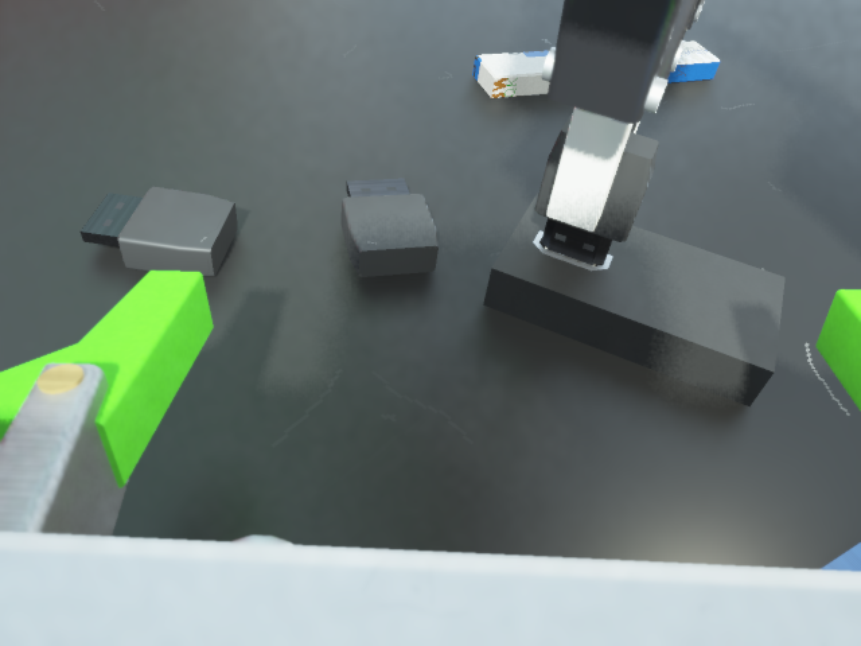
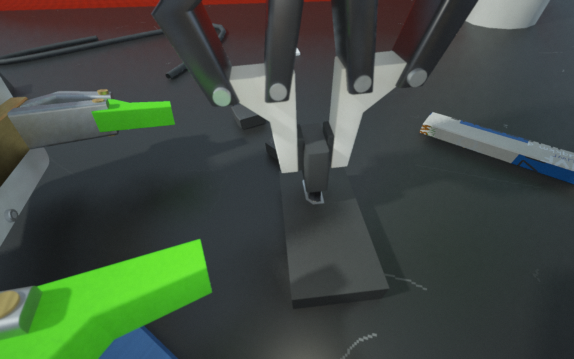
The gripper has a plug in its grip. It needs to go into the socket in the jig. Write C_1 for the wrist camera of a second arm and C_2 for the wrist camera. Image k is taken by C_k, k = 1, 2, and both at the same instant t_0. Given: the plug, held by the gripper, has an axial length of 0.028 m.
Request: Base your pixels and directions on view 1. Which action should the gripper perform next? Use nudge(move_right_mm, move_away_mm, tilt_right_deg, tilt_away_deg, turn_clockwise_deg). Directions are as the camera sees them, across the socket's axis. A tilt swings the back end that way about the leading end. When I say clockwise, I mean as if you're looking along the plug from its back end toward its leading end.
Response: nudge(-0.2, 0.0, 0, 0, 0)
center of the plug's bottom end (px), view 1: (572,252)
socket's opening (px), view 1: (571,252)
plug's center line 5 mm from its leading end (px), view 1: (578,233)
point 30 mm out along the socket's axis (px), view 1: (613,126)
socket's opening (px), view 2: (312,189)
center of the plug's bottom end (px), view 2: (312,189)
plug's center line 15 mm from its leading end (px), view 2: (313,164)
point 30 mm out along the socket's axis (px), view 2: (314,132)
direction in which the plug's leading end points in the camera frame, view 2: [0.06, 0.68, 0.73]
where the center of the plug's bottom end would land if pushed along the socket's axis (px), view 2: (312,189)
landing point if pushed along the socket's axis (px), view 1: (572,252)
